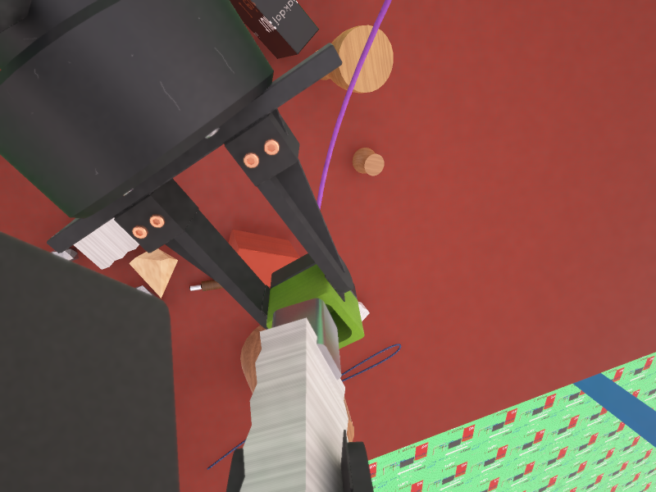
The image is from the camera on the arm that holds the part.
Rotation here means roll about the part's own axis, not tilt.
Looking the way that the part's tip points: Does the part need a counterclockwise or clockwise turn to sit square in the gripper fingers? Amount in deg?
clockwise, 22 degrees
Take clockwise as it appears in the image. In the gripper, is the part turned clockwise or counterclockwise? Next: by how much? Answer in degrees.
counterclockwise, 22 degrees
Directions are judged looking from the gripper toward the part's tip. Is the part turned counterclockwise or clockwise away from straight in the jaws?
counterclockwise
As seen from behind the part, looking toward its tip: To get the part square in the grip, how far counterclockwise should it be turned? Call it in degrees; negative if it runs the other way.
-22
